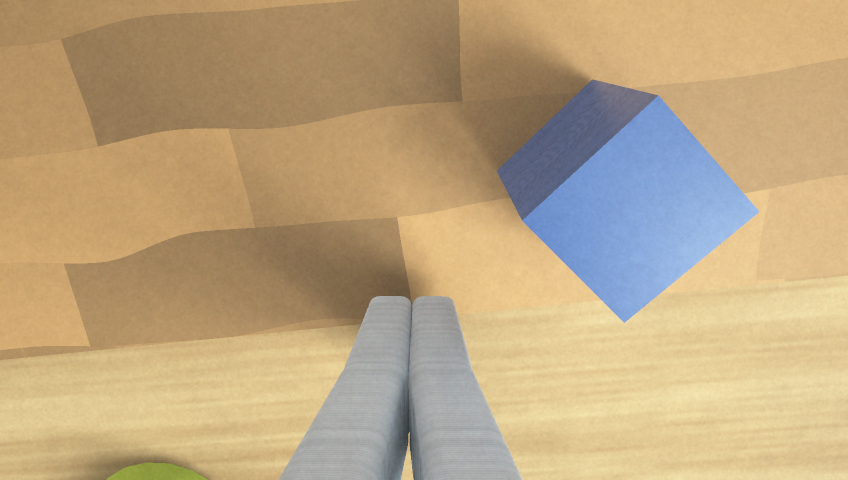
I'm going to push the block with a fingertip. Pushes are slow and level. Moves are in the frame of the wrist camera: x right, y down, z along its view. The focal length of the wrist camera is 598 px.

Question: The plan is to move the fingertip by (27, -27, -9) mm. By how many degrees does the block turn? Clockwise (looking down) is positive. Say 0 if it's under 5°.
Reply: 0
